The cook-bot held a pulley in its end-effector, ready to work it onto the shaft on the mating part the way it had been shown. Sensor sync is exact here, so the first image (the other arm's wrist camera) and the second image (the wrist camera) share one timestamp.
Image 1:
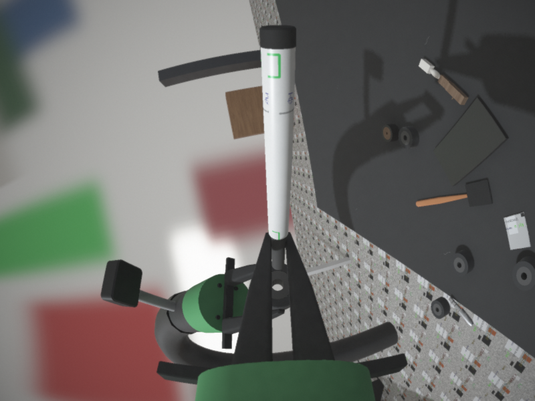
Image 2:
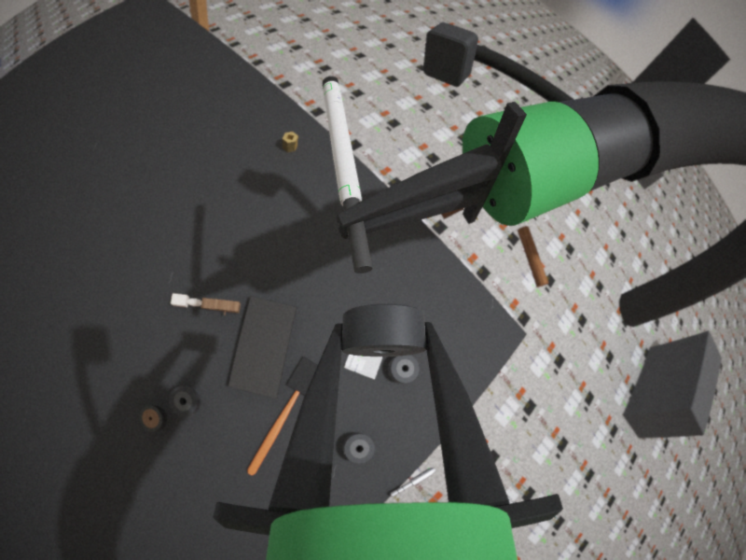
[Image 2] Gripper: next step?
Swing the pulley's tail end 10° right, pivoting on its leading end. Shift the pulley 5.1 mm left. Then guide it straight on.

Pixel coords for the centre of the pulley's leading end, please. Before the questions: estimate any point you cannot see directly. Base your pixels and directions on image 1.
(277, 284)

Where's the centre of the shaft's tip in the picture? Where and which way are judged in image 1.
(278, 264)

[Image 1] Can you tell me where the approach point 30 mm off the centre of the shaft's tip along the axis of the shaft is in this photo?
(277, 282)

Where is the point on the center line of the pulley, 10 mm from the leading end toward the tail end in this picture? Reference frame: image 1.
(277, 287)

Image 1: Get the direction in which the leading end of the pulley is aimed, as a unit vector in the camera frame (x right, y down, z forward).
[-0.02, -0.56, -0.83]

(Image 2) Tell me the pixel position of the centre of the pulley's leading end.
(383, 314)

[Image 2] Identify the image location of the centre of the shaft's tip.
(363, 269)

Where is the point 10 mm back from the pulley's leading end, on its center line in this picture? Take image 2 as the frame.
(383, 337)

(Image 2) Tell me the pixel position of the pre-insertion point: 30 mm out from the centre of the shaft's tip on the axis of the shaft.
(375, 334)

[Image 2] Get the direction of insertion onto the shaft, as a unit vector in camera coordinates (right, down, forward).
[-0.18, -0.93, 0.33]

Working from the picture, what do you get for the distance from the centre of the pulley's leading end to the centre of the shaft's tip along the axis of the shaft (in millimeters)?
22.2

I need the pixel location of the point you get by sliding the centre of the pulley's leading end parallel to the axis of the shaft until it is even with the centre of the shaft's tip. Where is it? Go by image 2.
(374, 267)

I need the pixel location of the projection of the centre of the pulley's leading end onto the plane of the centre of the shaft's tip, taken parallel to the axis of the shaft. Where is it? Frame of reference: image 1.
(277, 271)
